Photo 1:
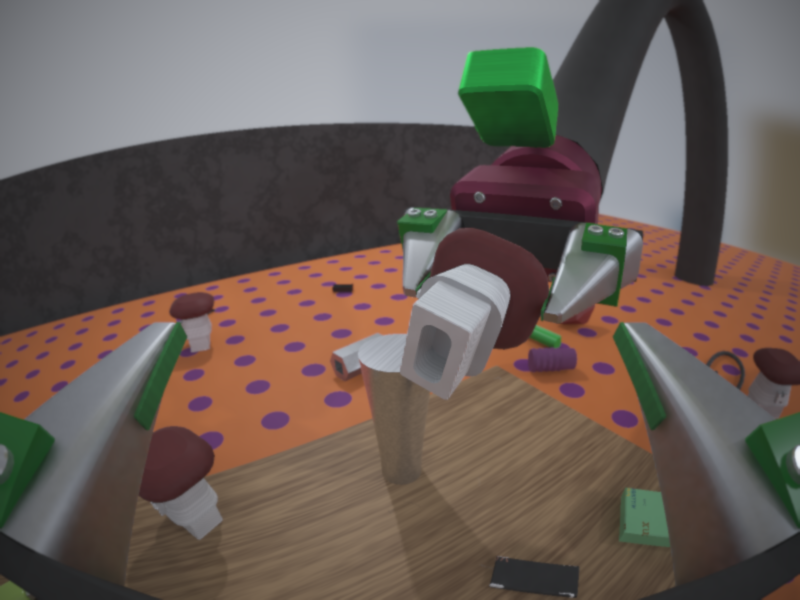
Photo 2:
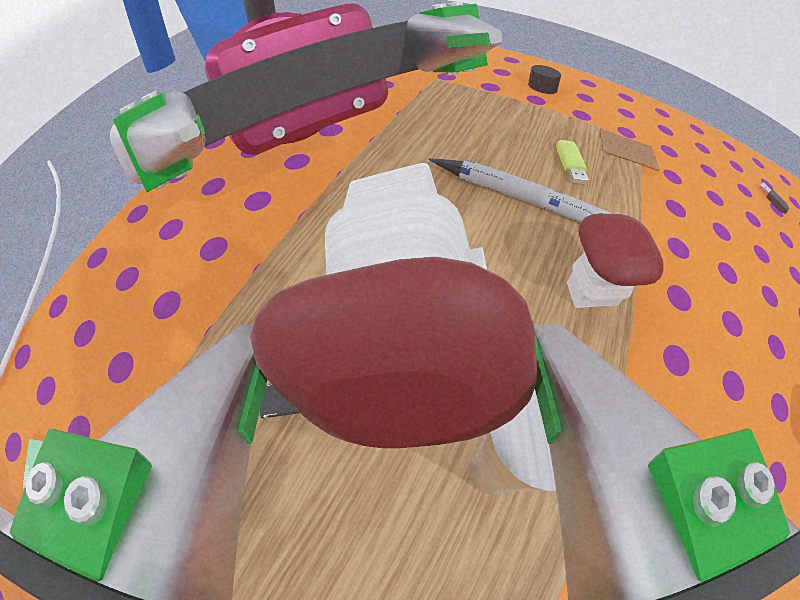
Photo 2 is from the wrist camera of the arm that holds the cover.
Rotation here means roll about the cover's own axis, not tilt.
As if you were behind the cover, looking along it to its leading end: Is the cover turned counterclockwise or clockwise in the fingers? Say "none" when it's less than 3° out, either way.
Counterclockwise
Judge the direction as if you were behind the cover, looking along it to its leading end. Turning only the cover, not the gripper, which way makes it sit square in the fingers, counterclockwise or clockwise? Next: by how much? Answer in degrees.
Clockwise, 17°
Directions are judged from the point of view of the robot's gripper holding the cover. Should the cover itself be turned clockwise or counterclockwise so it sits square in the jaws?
Clockwise
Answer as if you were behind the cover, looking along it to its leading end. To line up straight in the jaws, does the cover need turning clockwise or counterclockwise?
Clockwise
